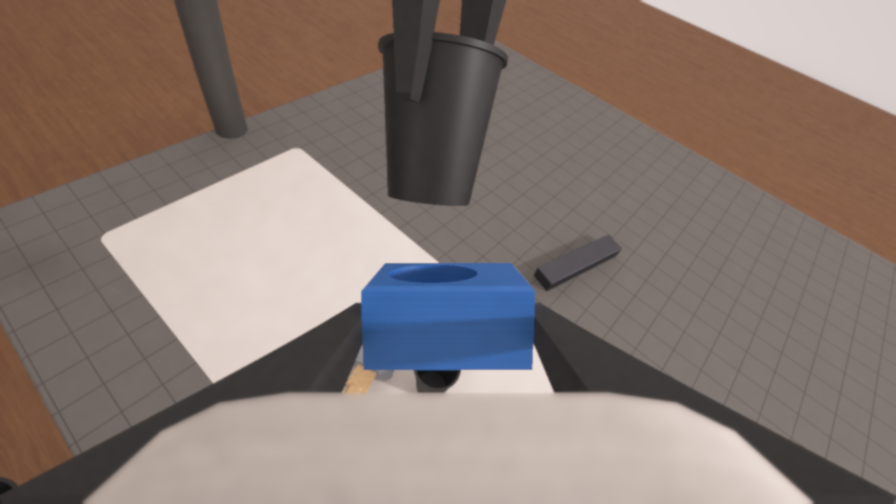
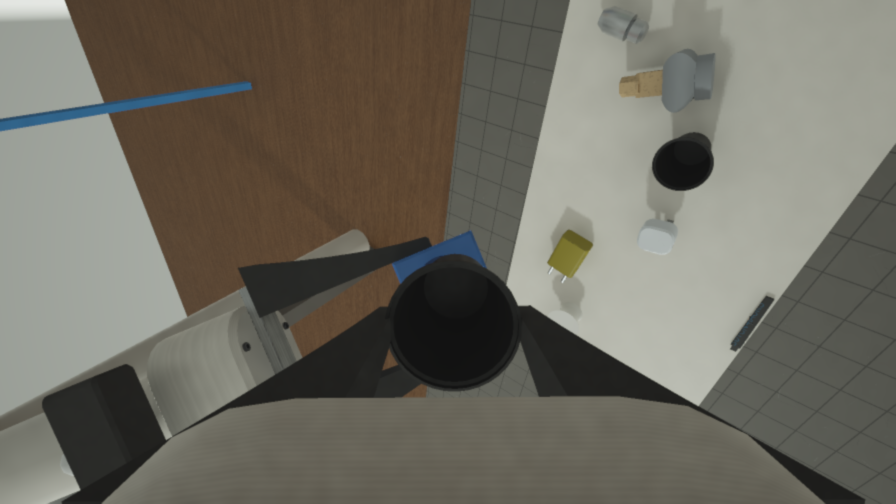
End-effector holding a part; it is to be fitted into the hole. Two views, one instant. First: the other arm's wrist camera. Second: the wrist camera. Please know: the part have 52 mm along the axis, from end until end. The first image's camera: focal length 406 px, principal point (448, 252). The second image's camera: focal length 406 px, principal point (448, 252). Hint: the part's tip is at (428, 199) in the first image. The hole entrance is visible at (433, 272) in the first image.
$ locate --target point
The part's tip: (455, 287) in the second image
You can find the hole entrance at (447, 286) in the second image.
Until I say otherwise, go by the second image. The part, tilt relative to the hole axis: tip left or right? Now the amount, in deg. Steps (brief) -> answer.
Tip at (455, 287)
50 mm back along its center line: (453, 326)
If it were straight, that would be at (456, 307)
The difference has a component of 3.4 px left
At about 3.0 px/mm, that's 3.4 / 3.0 = 1.1 mm
Its rear end leans asin(1.1 / 50) = 1° that way, so its tip points right
Final answer: 1 degree right
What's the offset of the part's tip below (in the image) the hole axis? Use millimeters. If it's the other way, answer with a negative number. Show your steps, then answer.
Tip at (455, 287), hole at (447, 286)
Gap along the axis ≈ 27.2 mm
Pushed straight in, it lands at (455, 280)
Its miss has a component of 6.8 px up in the image
Scale that way ≈ 1.9 px/mm
Offset = 6.8 / 1.9 = 3.6 mm
Final answer: -3.6
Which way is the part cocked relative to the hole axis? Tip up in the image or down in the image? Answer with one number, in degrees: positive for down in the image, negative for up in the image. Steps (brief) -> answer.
Tip at (455, 287)
50 mm back along its center line: (453, 326)
If it were straight, that would be at (456, 307)
The difference has a component of 19.3 px down in the image
At about 2.97 px/mm, that's 19.3 / 2.97 = 6.5 mm
Its rear end leans asin(6.5 / 50) = 7° that way, so its tip points up in the image
Final answer: -7
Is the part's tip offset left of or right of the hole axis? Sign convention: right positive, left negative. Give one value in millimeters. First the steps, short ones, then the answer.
Tip at (455, 287), hole at (447, 286)
Gap along the axis ≈ 27.2 mm
Pushed straight in, it lands at (455, 280)
Its miss has a component of 7.9 px right
Scale that way ≈ 1.91 px/mm
Offset = 7.9 / 1.91 = 4.1 mm
Final answer: +4.1
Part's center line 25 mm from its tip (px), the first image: (435, 131)
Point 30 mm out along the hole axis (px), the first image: (432, 192)
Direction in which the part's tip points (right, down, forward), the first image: [-0.11, 0.97, 0.22]
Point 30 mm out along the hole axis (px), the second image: (446, 295)
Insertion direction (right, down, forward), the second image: [0.01, -0.05, 1.00]
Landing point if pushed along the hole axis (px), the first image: (429, 270)
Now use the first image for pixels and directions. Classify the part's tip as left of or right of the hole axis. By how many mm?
1.5 mm left
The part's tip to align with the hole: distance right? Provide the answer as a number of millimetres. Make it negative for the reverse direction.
+1.5
